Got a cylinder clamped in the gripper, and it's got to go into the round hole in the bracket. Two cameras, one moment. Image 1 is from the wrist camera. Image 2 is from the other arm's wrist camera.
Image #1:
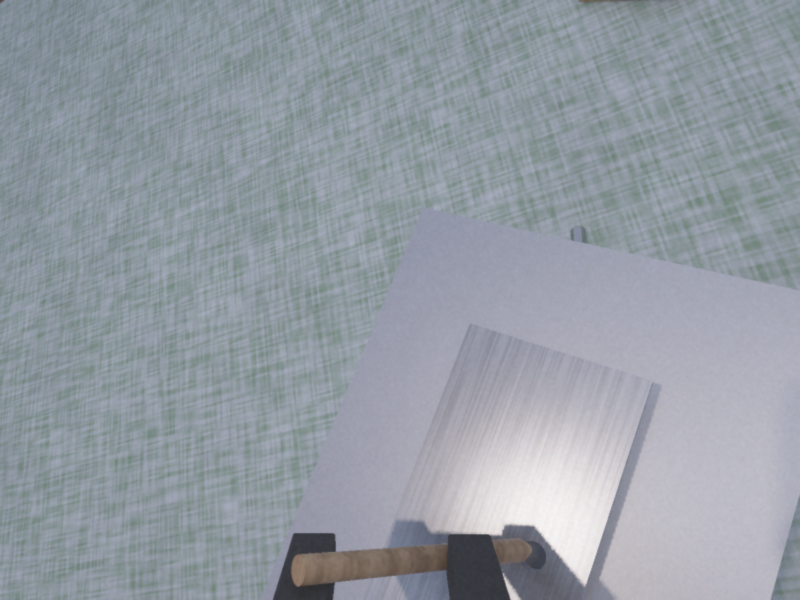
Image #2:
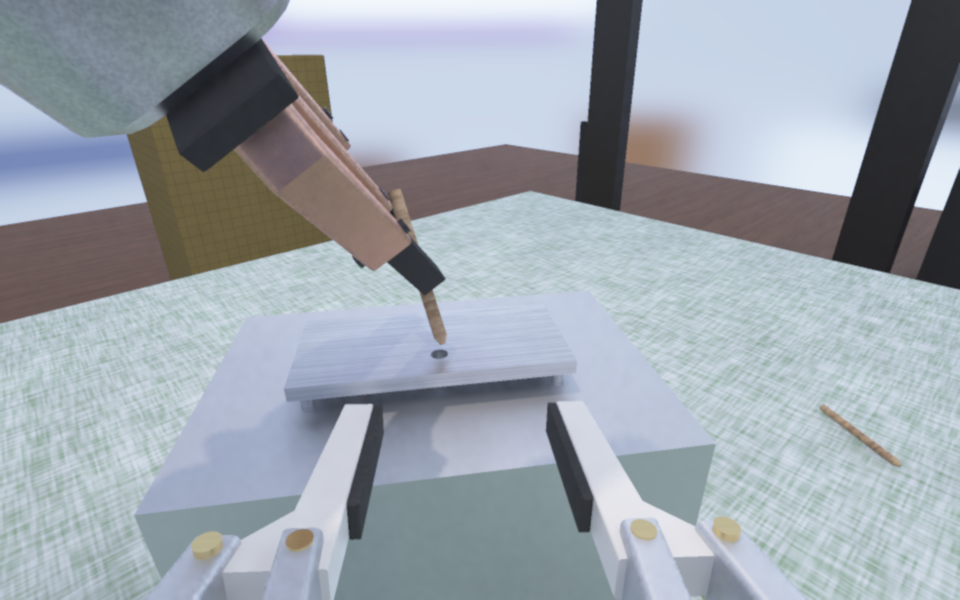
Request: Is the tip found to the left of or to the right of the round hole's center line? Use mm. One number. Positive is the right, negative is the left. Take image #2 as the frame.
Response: 2
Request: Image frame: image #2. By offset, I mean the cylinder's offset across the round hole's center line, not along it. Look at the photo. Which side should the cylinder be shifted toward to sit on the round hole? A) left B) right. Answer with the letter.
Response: A
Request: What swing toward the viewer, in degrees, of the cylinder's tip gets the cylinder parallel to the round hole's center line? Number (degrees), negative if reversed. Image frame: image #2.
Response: -28
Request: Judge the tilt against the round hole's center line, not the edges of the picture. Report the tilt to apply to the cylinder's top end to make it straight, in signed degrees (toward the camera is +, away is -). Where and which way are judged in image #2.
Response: +28°
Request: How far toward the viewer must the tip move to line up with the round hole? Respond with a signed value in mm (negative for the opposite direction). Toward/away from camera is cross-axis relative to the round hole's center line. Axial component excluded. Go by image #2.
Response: 1
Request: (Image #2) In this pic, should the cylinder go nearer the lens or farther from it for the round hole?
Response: Nearer
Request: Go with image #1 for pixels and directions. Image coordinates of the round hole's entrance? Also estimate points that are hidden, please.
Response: (531, 555)
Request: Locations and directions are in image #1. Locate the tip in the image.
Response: (528, 549)
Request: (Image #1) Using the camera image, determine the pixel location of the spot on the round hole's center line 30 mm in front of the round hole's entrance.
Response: (505, 567)
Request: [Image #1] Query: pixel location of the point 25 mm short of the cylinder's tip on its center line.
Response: (450, 556)
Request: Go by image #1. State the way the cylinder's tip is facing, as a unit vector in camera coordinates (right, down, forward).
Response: [0.81, 0.18, 0.56]
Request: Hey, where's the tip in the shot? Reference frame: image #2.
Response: (442, 344)
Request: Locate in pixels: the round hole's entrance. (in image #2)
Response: (439, 354)
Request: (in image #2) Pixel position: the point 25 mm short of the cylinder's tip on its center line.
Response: (423, 282)
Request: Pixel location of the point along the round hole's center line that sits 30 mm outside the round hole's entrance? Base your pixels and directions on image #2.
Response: (435, 282)
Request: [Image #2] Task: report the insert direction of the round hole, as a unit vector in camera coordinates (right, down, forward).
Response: [0.01, 0.90, 0.43]
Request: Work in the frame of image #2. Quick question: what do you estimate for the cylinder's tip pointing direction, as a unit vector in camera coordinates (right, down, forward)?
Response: [0.30, 0.95, -0.01]
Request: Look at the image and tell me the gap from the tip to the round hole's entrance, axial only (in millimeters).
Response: 4
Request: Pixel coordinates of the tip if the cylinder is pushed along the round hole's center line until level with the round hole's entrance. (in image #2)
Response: (443, 352)
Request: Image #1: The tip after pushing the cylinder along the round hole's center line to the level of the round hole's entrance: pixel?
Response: (531, 548)
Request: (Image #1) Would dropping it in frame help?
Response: Yes
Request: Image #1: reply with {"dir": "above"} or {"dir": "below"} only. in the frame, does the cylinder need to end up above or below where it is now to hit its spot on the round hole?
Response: {"dir": "below"}
